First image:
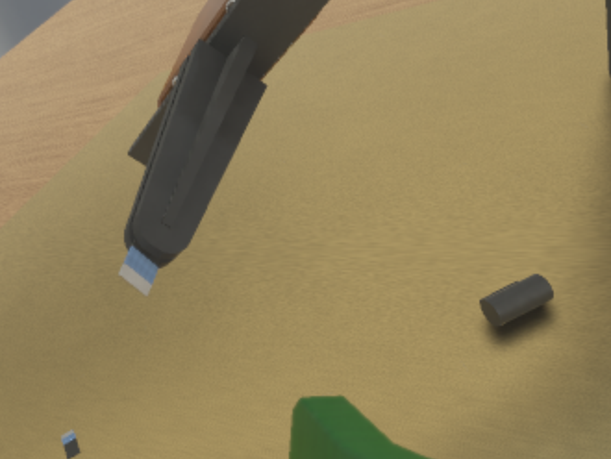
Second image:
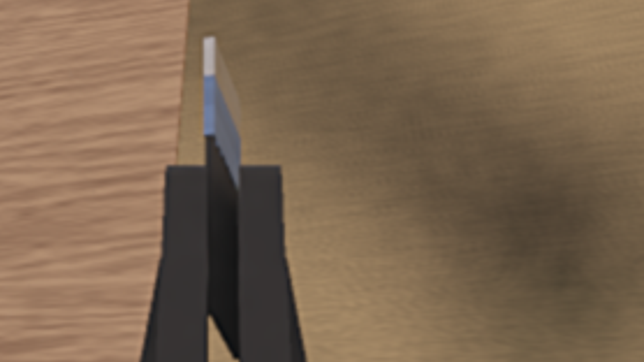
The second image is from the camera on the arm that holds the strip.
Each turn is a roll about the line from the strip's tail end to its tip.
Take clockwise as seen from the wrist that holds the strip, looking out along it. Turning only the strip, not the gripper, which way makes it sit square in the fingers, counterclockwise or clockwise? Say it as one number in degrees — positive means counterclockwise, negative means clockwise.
-14
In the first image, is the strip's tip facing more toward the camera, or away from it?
toward
